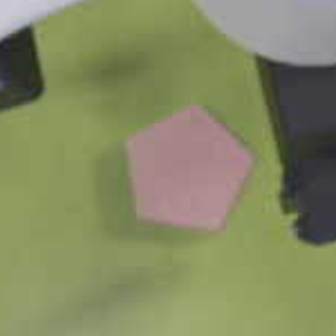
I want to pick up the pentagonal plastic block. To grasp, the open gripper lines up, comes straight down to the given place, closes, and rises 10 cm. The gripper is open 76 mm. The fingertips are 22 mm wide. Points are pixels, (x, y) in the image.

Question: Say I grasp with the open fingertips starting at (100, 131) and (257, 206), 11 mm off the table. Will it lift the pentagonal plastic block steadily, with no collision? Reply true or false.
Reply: true
